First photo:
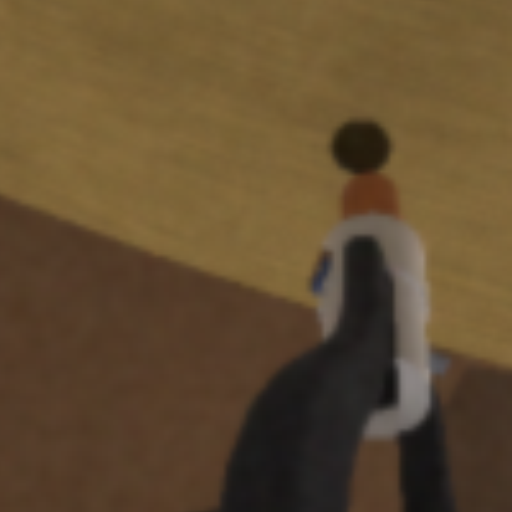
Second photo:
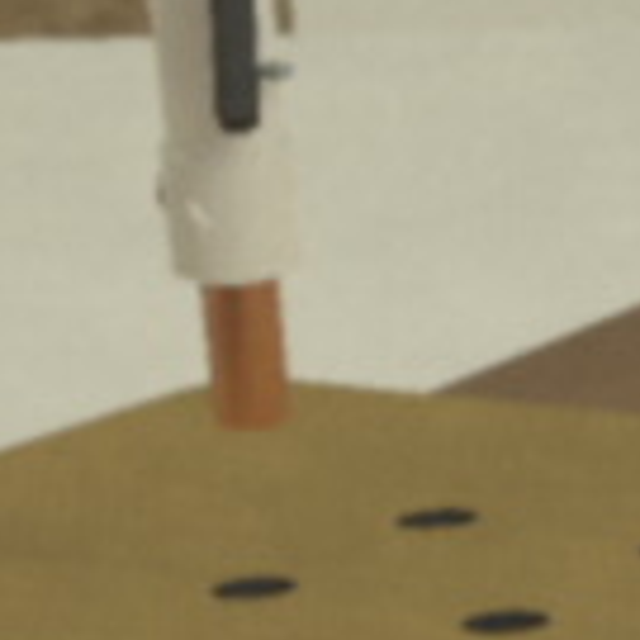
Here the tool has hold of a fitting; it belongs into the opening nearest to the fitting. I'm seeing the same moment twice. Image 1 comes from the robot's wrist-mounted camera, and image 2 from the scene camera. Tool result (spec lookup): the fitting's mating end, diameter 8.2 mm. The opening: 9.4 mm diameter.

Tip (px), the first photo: (370, 195)
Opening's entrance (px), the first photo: (361, 147)
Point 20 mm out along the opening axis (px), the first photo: (355, 193)
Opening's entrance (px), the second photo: (253, 588)
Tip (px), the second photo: (252, 418)
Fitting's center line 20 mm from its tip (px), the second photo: (234, 236)
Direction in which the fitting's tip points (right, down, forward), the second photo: [0.05, 0.88, 0.47]
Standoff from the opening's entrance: 18.6 mm
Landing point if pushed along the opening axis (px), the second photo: (269, 591)
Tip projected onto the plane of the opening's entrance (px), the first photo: (374, 152)
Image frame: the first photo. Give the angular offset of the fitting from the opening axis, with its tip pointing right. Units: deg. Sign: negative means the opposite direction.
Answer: -3
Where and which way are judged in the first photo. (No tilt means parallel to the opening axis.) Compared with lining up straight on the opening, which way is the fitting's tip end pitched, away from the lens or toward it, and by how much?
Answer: Toward the lens, 7°
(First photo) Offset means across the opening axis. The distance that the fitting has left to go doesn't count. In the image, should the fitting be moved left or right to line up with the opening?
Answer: Left
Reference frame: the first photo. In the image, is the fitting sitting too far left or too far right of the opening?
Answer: Right
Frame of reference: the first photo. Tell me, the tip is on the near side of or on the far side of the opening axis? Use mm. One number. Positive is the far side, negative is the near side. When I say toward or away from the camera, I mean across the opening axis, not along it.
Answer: +0.7
